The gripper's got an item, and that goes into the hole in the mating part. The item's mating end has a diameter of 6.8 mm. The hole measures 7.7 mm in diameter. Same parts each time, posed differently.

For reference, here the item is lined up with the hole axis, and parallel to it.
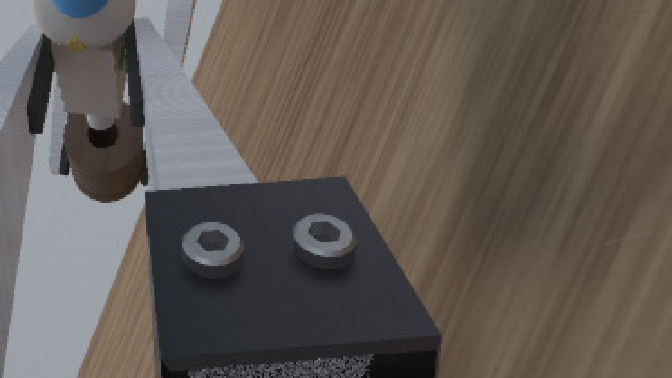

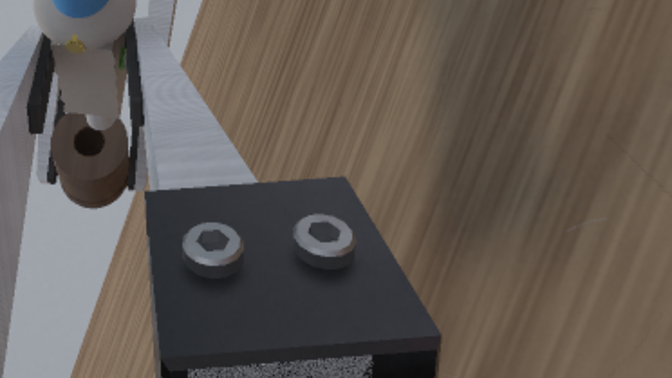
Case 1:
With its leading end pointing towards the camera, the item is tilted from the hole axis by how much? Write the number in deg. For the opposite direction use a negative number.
0
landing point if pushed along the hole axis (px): [103, 140]
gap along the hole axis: 14 mm

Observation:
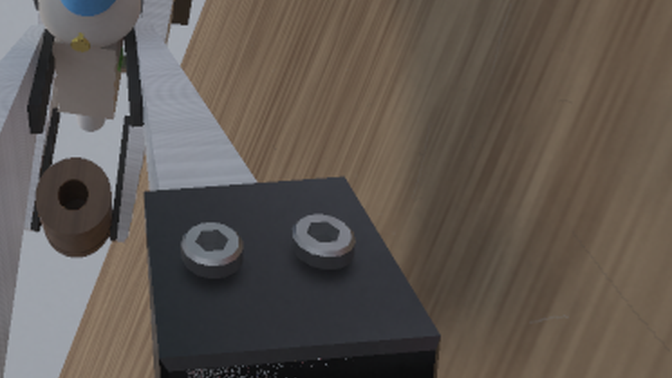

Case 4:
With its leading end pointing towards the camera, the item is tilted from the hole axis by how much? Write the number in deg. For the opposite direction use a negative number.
0
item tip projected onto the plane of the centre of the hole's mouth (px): [95, 159]
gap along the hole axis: 25 mm

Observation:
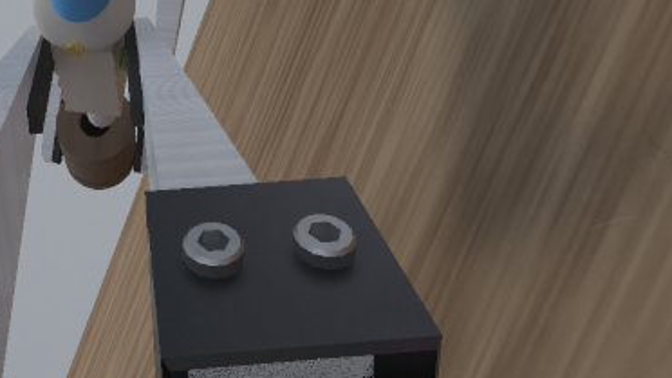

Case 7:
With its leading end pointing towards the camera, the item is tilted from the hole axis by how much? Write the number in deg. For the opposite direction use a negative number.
0
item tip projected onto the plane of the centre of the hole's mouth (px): [103, 126]
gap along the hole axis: 7 mm

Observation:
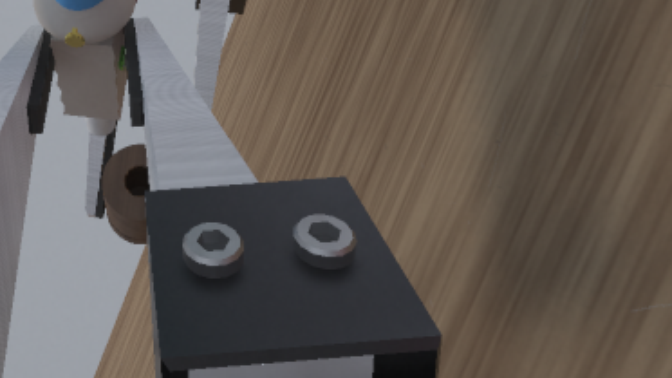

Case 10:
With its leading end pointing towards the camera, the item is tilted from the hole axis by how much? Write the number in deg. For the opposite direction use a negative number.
3
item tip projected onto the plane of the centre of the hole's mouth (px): [106, 160]
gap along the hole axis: 23 mm

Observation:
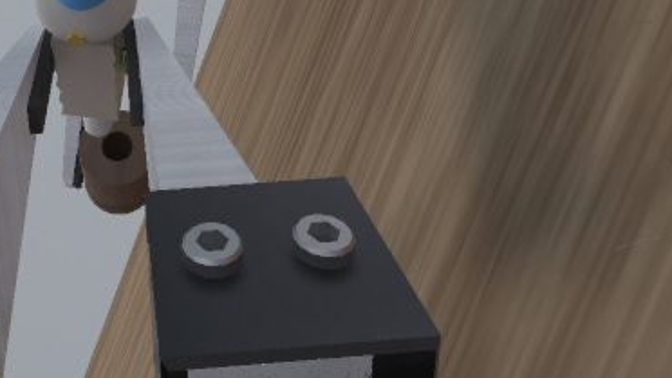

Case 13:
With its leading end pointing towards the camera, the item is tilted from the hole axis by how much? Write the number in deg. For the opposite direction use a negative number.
2
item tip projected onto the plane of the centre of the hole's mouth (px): [101, 147]
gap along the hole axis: 13 mm

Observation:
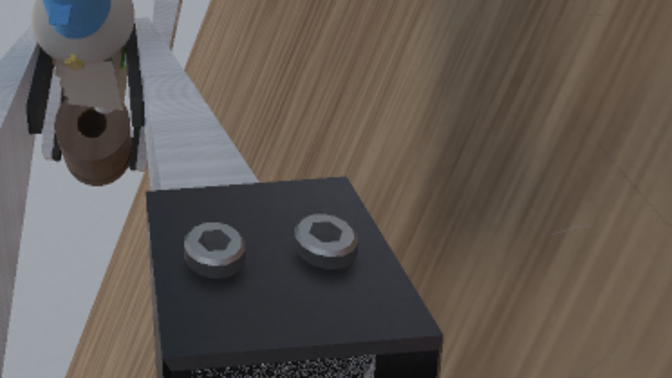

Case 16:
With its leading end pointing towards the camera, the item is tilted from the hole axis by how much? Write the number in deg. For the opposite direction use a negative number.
-5
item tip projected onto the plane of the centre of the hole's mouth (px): [109, 122]
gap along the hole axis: 14 mm

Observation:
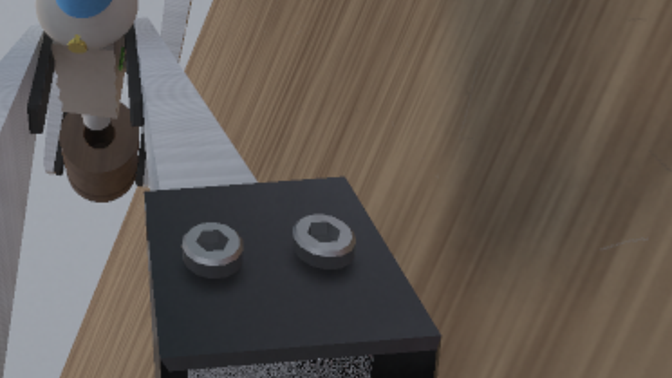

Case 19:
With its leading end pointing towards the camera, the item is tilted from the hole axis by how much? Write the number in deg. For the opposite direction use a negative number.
0
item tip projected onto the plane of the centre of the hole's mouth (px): [98, 132]
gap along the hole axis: 8 mm
